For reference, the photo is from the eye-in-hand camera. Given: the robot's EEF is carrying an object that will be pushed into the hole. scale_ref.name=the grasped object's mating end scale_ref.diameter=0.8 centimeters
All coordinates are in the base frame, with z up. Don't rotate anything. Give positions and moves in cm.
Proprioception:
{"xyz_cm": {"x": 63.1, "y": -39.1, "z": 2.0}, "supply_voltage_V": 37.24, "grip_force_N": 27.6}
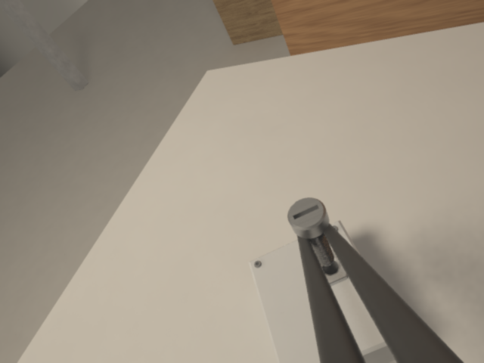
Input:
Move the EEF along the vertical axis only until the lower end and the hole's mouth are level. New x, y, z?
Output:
{"x": 63.1, "y": -39.1, "z": 0.0}
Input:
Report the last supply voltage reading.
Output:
37.24 V
